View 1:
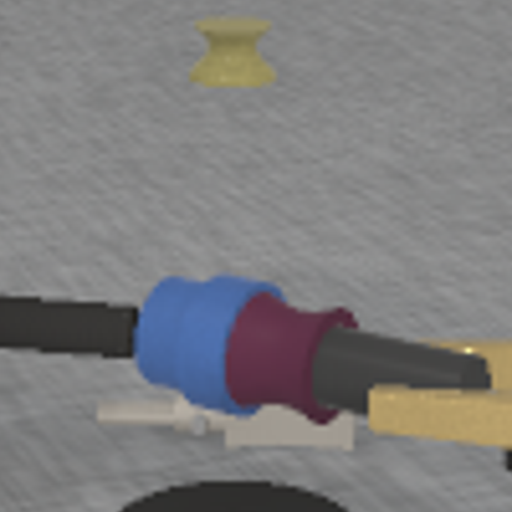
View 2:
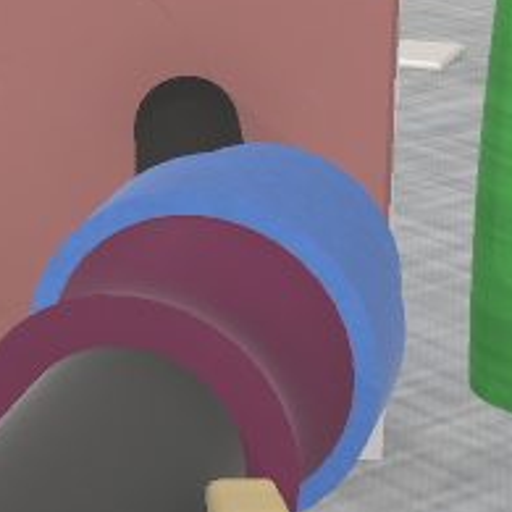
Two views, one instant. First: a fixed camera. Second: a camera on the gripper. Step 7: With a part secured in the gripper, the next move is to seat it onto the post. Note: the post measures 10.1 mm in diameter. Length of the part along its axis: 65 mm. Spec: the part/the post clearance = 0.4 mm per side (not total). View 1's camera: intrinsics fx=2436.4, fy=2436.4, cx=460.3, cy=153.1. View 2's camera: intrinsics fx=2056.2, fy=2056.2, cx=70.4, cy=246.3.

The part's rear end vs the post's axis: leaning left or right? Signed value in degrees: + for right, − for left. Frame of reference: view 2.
-17.9

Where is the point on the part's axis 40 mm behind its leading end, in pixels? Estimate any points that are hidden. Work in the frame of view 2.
[109, 484]

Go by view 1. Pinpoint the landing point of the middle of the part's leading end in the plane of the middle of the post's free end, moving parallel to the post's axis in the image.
[142, 328]

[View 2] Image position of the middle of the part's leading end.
[268, 270]

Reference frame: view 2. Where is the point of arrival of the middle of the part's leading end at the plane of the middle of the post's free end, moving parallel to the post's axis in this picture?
[265, 253]

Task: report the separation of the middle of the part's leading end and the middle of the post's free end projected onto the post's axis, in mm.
4.2 mm

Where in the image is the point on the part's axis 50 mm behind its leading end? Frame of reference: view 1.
[397, 380]

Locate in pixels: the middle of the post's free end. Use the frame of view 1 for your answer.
[135, 332]

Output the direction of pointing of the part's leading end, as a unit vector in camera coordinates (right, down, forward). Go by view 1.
[-0.90, -0.15, 0.41]

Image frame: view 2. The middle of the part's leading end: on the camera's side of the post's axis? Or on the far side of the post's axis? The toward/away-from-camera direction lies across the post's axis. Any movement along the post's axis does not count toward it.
far side

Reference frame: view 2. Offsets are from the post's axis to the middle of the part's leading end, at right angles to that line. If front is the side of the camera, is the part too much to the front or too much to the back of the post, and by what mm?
Too much to the back, 1.9 mm.

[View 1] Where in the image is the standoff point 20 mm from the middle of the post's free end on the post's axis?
[239, 340]

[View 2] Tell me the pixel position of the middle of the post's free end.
[200, 241]

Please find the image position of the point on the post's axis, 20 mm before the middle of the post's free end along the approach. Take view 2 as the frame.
[211, 331]

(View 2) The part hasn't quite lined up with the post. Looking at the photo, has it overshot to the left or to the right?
It has overshot to the right.

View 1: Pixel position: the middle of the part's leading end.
[164, 330]
